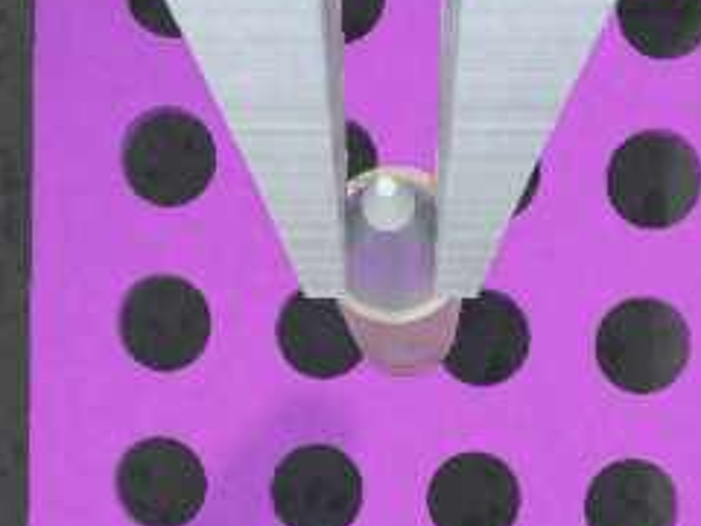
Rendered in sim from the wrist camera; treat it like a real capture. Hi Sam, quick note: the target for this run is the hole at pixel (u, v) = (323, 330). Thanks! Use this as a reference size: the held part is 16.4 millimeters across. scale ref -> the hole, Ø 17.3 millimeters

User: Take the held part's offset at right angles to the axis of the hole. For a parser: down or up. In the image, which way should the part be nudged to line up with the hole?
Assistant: up
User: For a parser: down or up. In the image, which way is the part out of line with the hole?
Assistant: down
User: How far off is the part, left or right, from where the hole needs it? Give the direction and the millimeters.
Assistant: 15 mm right
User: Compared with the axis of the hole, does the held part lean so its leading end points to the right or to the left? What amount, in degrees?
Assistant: 1° right
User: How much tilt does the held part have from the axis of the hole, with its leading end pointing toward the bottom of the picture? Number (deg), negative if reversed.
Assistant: 1
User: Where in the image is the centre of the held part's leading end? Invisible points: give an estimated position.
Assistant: [405, 326]
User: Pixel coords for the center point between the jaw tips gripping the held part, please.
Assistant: [391, 235]
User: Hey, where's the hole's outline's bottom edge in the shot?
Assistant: [323, 379]
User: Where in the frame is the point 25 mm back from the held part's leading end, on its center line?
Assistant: [402, 307]
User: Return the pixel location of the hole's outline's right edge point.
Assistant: [371, 330]
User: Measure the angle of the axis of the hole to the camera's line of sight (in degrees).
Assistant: 6
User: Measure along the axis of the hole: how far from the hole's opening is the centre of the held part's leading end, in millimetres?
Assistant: Can't tell exactly from nearly end-on: probably 4 to 33 mm. A look from the side would help.
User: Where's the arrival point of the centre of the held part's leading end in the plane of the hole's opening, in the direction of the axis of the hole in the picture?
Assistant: [405, 340]
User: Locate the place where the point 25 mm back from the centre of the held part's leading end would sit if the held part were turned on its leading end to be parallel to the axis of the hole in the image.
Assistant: [404, 310]
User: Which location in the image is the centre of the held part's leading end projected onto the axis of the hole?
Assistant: [313, 315]
